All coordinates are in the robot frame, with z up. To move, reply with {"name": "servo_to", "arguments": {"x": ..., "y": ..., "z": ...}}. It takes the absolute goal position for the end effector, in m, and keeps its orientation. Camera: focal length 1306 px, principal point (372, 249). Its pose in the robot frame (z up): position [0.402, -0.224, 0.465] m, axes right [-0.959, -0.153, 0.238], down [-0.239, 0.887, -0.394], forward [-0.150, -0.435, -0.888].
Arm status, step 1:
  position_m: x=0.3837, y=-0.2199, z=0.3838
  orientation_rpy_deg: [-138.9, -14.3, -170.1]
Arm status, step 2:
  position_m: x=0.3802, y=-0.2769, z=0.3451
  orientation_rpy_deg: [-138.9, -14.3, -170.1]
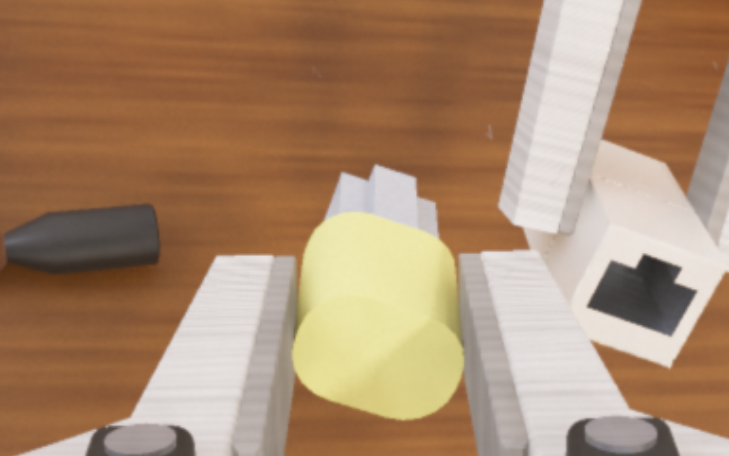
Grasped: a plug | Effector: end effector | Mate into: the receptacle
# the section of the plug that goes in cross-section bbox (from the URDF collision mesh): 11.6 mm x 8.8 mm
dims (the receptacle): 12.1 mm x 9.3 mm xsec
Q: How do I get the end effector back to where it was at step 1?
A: {"name": "servo_to", "arguments": {"x": 0.3837, "y": -0.2199, "z": 0.3838}}
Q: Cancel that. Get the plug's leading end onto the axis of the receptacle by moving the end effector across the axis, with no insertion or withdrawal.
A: {"name": "servo_to", "arguments": {"x": 0.3454, "y": -0.2750, "z": 0.3427}}
